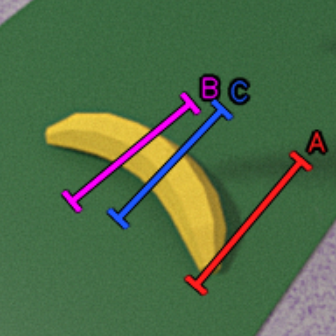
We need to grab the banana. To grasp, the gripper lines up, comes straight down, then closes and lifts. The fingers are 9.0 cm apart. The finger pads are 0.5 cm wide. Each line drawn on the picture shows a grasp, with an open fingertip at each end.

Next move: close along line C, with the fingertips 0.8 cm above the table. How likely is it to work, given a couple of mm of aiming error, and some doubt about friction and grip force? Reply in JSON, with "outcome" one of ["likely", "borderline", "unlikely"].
{"outcome": "likely"}
